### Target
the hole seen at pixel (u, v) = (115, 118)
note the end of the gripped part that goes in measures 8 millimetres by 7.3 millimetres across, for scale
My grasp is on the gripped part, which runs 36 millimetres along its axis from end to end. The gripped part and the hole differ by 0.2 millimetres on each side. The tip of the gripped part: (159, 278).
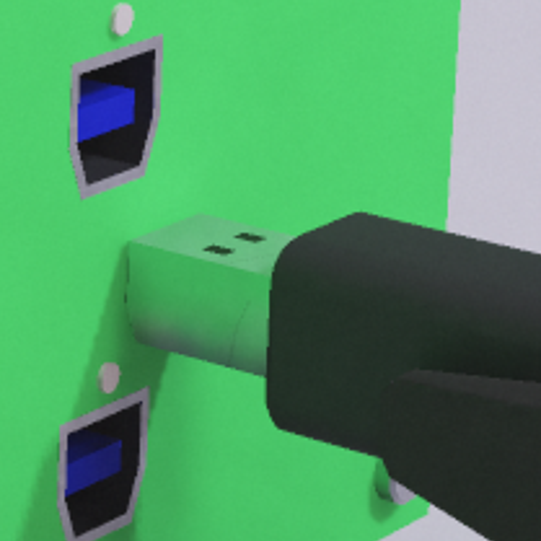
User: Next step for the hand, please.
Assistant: Shift the gripped part 9.4 mm up in the image and 9.4 mm towards the camera. Then guide it straight in.
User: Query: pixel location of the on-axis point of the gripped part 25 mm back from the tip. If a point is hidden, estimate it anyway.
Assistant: (494, 365)
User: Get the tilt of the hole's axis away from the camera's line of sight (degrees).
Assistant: 57 deg
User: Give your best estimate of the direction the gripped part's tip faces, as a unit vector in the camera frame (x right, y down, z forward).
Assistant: [-0.73, -0.19, 0.66]
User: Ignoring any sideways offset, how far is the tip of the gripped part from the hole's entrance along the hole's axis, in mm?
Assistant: 0.2 mm
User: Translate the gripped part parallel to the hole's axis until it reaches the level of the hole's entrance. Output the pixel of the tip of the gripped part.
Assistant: (157, 278)
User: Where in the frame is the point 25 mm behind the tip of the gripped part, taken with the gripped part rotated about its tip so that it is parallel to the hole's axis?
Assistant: (496, 365)
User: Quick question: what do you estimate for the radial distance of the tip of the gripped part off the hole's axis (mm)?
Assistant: 13.3 mm
